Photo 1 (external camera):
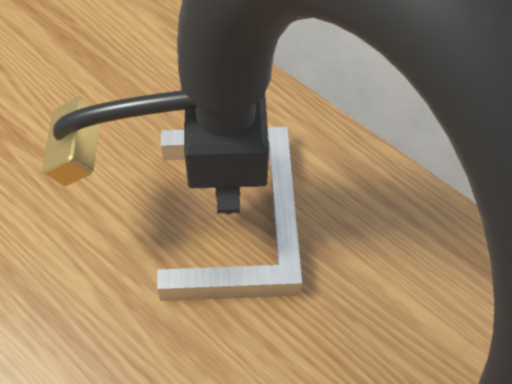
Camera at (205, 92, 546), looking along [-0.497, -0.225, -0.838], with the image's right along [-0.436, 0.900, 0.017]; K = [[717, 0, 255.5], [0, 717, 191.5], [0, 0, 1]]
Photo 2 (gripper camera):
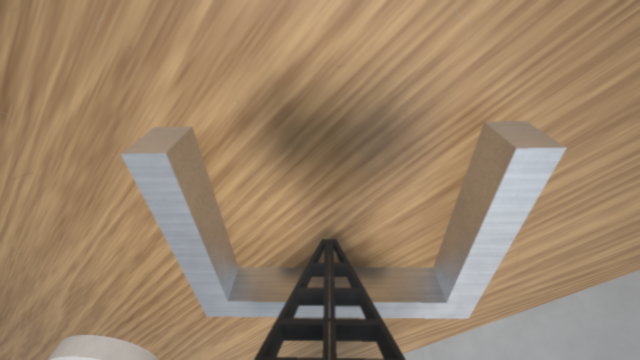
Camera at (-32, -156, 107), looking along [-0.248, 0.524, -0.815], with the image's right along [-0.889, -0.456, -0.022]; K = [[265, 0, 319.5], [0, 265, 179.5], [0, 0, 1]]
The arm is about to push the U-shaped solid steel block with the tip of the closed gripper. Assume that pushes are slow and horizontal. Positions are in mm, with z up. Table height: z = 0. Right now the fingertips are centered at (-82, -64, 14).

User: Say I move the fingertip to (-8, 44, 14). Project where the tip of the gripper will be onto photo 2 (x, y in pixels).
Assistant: (152, 302)

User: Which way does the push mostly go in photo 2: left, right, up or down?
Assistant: left

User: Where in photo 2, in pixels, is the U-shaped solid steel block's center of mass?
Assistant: (335, 259)

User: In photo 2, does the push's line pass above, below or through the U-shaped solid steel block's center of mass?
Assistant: Above it

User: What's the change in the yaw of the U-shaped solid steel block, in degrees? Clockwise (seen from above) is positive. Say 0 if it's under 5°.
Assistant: -7

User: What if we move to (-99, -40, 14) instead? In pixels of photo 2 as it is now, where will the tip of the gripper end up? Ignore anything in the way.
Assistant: (336, 275)

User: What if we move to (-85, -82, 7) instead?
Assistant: (352, 212)

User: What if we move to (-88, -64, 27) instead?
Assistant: (339, 266)

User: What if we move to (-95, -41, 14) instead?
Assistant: (330, 273)
